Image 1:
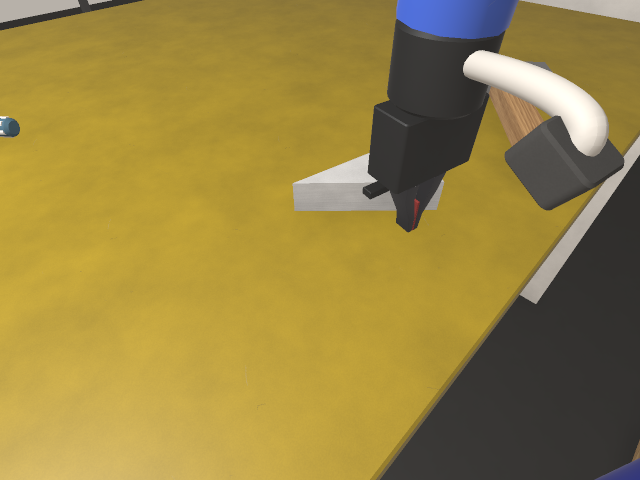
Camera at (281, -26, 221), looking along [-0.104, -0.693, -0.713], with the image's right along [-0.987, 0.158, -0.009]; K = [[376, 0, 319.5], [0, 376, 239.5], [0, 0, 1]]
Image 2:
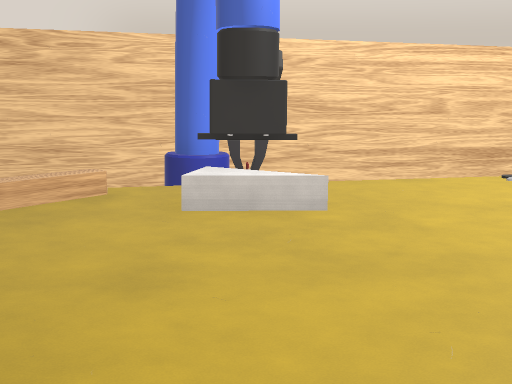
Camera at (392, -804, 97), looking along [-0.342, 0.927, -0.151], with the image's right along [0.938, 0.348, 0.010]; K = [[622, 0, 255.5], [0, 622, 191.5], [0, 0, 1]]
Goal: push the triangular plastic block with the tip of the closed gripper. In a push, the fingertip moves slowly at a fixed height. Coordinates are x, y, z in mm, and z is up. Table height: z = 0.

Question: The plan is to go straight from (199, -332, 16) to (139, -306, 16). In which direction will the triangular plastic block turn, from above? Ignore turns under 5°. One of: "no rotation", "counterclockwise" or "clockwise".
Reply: clockwise
